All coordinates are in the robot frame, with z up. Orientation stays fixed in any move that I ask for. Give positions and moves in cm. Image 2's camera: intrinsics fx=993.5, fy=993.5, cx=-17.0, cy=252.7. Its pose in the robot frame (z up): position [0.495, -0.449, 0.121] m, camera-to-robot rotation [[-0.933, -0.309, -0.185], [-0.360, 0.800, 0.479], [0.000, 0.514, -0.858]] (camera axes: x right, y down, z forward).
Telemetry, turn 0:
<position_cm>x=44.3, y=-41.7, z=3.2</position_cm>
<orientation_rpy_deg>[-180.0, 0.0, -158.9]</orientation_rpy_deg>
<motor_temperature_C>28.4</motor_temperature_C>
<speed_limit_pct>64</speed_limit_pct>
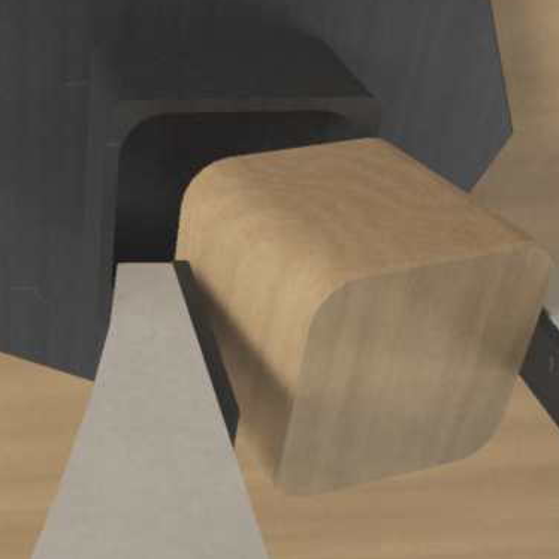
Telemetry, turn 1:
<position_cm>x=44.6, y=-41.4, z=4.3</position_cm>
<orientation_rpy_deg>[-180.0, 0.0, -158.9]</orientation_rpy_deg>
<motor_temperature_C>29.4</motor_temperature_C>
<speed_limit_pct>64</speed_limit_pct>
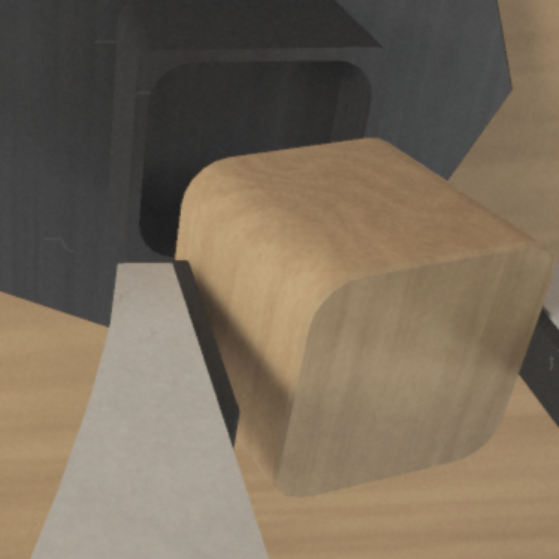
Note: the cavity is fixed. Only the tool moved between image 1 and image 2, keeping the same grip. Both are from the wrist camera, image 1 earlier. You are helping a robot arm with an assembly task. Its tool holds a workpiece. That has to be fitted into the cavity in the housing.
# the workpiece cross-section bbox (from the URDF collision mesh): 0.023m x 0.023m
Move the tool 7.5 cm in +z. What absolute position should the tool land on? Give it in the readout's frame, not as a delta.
x=44.6, y=-41.4, z=11.8
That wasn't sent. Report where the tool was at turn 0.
x=44.3, y=-41.7, z=3.2
